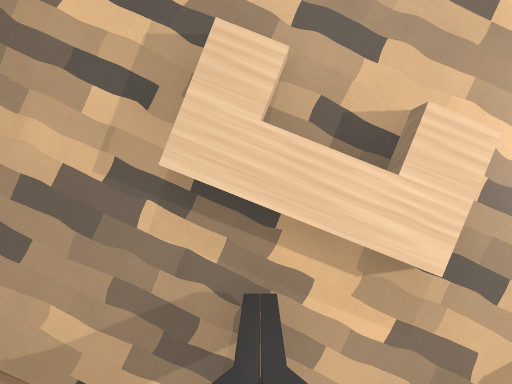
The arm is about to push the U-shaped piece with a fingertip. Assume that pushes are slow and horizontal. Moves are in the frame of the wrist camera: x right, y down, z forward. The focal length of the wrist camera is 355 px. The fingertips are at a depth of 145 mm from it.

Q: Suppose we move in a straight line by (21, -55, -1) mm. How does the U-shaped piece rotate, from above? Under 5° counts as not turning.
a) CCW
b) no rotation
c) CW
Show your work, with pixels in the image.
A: The push goes from (260, 311) to (311, 176).
In the image, it goes mostly up.
The center of mass is at (321, 160).
The push's line passes through the center of mass.
Pushing up, through the center of mass, slides it with almost no turn.
Answer: b
